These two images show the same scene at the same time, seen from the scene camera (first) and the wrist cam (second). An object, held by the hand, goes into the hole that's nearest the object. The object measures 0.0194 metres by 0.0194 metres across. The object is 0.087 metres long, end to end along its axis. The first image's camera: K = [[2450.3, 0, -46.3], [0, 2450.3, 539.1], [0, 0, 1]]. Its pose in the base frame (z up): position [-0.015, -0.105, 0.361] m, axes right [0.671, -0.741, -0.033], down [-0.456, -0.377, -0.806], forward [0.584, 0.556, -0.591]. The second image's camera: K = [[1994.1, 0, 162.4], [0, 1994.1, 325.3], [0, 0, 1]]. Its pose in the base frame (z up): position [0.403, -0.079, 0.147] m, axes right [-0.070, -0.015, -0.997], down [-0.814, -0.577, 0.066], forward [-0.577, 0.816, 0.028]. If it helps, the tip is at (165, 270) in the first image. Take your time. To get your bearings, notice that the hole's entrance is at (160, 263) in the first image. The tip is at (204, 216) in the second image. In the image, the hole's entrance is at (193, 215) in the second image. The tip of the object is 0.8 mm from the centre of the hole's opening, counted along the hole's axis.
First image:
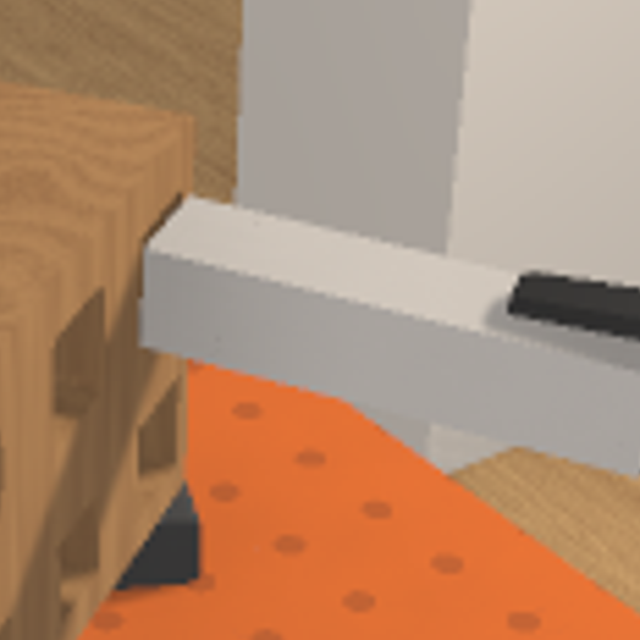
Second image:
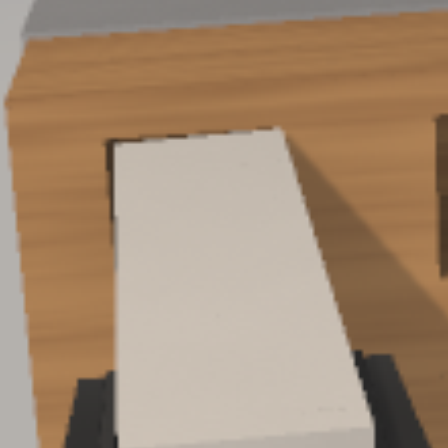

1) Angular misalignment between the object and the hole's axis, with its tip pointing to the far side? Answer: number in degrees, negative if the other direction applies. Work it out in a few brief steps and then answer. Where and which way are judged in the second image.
If it were straight, the object would be seen about 15° from end-on
It's seen about 18° from end-on
Its tail end leans 18 - 15 = 3° to the far side, so its tip points to the near side
So: -3
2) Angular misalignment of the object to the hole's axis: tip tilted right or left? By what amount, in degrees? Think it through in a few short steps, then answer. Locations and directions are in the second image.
Tip at (204, 216)
50 mm back along its center line: (228, 375)
If it were straight, that would be at (212, 358)
The difference has a component of 15.3 px right
At about 10.63 px/mm, that's 15.3 / 10.63 = 1.4 mm
Its tail end leans asin(1.4 / 50) = 2° that way, so its tip points left
So: left, 2°
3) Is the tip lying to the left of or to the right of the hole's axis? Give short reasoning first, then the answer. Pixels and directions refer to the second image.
Tip at (204, 216), hole at (193, 215)
Gap along the axis ≈ 0.8 mm
Pushed straight in, it lands at (204, 214)
Its miss has a component of 10.8 px right
Scale that way ≈ 8.47 px/mm
Offset = 10.8 / 8.47 = 1.3 mm
So: right
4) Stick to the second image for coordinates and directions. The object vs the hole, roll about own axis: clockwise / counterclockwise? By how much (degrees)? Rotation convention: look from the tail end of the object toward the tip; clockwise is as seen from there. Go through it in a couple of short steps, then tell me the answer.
Across its tip, its midline runs from (122, 223) to (287, 208)
Matched to the hole, that would run from (122, 222) to (287, 209)
So it's rolled about 1° counterclockwise
So: counterclockwise, 1°
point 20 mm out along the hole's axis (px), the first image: (271, 285)
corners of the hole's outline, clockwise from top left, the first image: (182, 187), (180, 285), (138, 339), (140, 239)
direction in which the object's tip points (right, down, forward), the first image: [-0.89, -0.27, 0.37]
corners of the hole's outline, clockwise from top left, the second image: (104, 139), (272, 128), (281, 288), (117, 299)
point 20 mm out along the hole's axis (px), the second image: (195, 264)
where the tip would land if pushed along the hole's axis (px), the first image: (160, 269)
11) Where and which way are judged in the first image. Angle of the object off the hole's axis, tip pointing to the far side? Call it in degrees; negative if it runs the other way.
1
